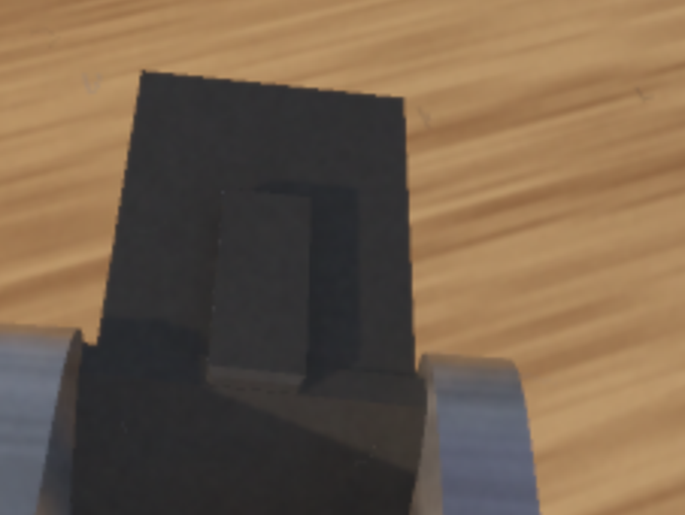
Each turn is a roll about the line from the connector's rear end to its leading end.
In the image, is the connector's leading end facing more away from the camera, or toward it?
away

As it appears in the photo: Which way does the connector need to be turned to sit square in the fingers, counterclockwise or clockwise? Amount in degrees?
3 degrees counterclockwise

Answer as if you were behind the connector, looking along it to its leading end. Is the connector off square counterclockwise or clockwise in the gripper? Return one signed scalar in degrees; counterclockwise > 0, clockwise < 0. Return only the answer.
-3

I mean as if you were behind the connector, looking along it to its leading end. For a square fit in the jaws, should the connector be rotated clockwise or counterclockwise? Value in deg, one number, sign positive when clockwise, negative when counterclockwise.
-3
